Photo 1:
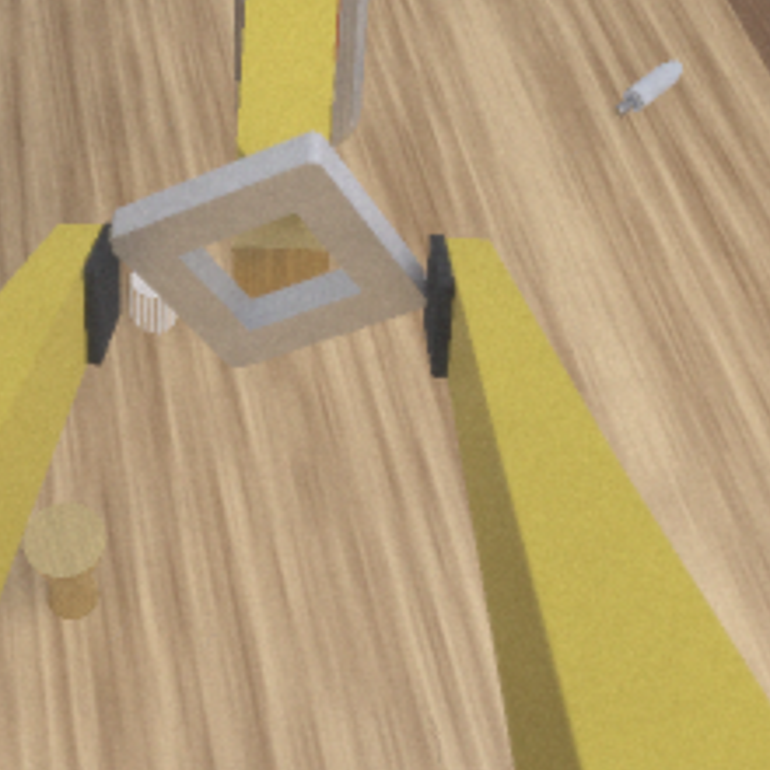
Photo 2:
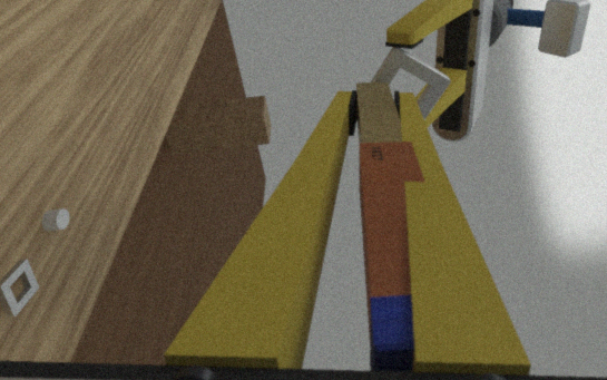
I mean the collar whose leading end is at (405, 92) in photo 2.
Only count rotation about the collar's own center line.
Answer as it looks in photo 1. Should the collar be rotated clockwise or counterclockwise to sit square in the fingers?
Clockwise

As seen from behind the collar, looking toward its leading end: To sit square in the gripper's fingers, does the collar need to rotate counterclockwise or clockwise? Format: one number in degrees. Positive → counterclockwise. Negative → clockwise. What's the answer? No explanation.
-31

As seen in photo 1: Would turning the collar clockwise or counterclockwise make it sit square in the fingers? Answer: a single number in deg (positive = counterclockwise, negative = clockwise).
-31
